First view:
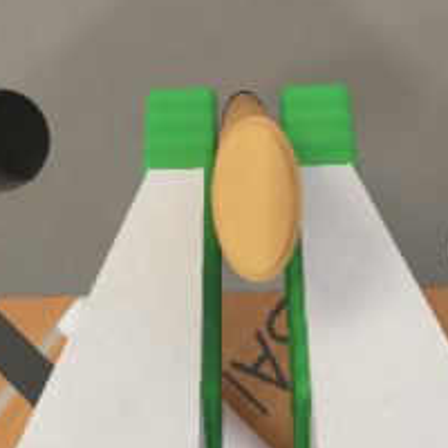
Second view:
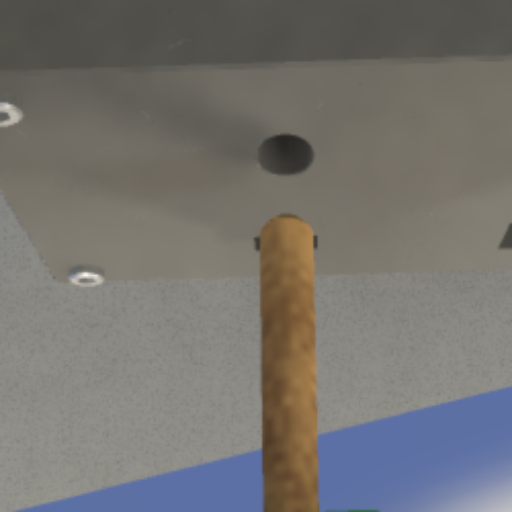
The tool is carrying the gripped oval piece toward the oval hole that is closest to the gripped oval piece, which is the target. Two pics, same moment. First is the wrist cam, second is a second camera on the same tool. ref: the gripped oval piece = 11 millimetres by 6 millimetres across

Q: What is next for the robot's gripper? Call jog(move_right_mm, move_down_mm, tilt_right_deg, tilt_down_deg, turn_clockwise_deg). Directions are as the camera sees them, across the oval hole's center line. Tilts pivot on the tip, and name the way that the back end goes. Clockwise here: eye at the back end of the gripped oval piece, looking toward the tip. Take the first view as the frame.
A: jog(0.0, 0.1, -1, 0, 0)

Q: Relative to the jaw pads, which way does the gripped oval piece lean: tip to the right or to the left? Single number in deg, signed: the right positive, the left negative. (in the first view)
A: -0.6
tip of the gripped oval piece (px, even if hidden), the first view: (245, 136)
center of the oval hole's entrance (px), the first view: (245, 133)
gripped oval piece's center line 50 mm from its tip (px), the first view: (251, 166)
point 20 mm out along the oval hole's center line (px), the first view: (245, 143)
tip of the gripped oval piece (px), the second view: (286, 229)
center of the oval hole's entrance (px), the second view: (284, 156)
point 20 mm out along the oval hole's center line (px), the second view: (289, 329)
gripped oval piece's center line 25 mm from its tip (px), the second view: (290, 451)
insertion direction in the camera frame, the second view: [-0.03, -0.98, 0.18]
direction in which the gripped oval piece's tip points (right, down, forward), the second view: [-0.01, -0.99, 0.17]
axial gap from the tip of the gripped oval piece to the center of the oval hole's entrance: 8.5 mm
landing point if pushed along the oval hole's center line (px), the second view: (284, 157)
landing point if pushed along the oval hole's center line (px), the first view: (245, 133)
